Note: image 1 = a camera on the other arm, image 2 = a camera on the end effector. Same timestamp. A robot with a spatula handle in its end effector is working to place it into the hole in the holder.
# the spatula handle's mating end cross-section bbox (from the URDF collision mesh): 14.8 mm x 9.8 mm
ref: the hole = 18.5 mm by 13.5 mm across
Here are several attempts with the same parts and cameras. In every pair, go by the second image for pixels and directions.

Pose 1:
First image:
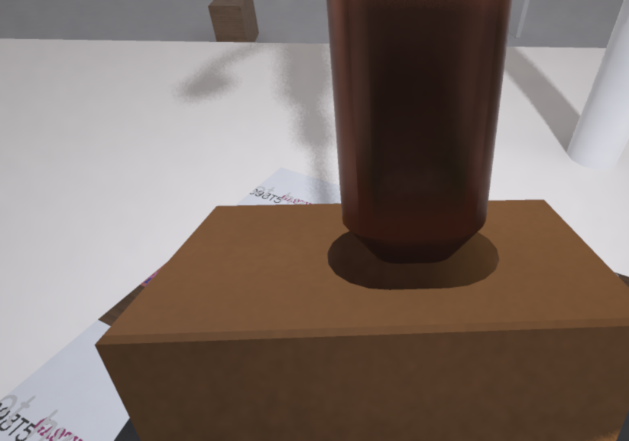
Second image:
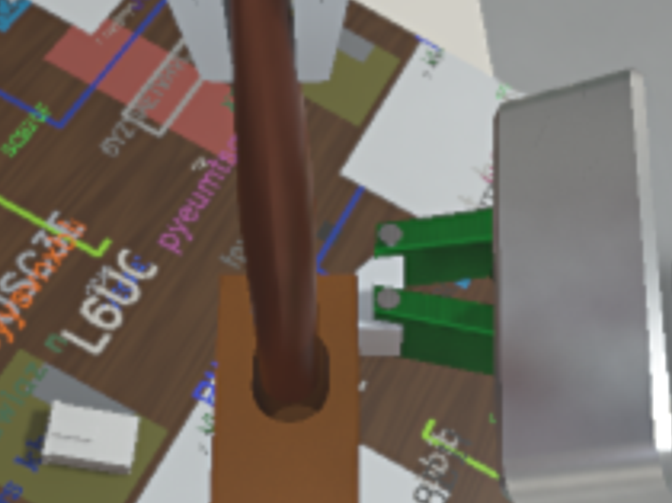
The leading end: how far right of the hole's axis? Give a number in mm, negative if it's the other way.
0.0

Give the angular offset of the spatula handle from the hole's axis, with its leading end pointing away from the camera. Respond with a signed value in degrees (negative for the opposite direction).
0

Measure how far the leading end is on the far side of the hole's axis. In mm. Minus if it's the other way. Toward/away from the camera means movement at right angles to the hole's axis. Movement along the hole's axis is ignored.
0.0
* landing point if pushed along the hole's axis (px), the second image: (290, 373)

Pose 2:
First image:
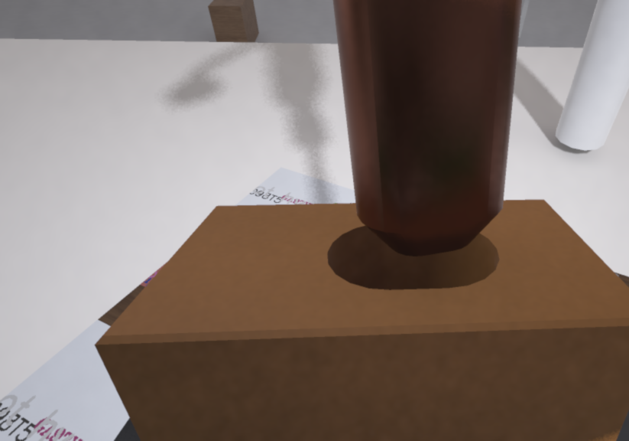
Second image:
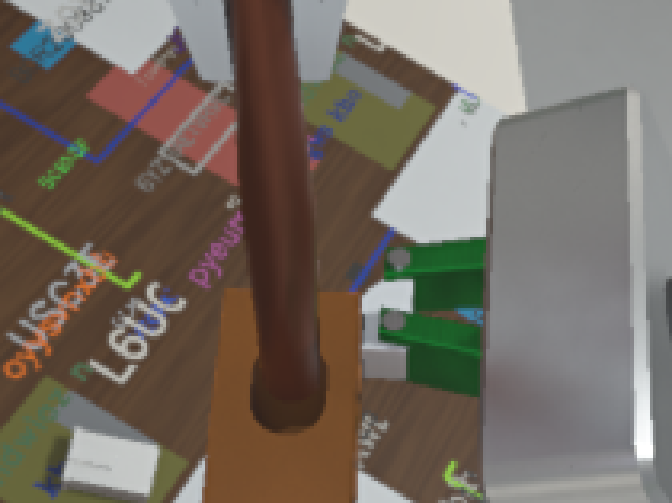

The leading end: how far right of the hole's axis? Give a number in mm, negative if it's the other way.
0.7

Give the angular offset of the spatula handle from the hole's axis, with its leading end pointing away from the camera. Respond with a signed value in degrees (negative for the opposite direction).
3

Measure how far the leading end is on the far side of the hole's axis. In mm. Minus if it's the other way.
1.7
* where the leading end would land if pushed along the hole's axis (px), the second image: (291, 377)
